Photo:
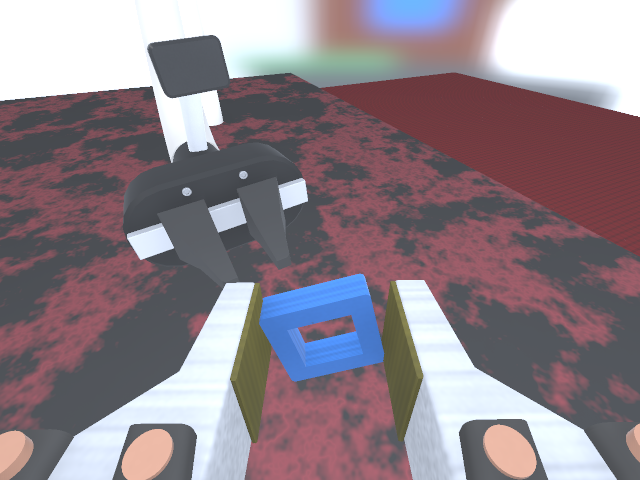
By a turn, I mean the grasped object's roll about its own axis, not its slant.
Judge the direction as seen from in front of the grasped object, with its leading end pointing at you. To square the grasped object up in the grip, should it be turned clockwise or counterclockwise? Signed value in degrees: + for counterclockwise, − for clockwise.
14
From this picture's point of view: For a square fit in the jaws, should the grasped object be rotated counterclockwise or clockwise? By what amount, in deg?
14° clockwise
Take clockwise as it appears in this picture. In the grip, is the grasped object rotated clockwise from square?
No
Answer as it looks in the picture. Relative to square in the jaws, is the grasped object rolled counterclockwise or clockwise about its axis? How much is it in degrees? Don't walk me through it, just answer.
14° counterclockwise
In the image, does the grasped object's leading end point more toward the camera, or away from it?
Away
